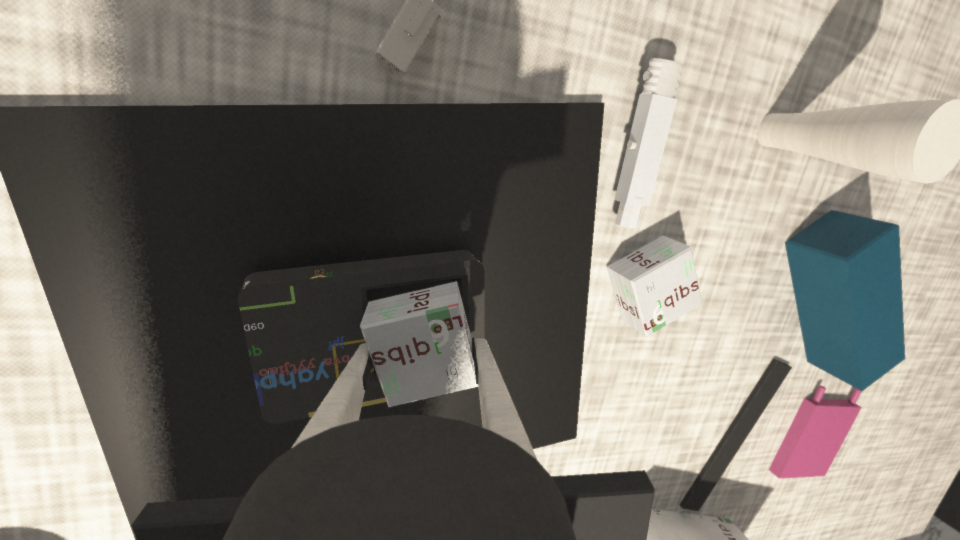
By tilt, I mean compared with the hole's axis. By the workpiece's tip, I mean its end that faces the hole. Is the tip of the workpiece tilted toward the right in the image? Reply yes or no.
yes

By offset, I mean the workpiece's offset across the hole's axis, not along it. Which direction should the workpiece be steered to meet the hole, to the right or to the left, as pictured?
It should be steered to the left.

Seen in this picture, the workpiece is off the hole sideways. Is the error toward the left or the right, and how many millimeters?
Toward the right, 1.9 mm

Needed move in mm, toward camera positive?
-1.6 mm

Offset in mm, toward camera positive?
1.6 mm

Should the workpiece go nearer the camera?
No

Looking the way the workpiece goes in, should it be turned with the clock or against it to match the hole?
With it

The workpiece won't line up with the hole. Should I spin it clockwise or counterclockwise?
Spin it 12° clockwise.

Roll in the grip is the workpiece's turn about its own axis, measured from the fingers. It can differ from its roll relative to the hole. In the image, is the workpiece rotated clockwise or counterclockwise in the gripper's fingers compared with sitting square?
counterclockwise
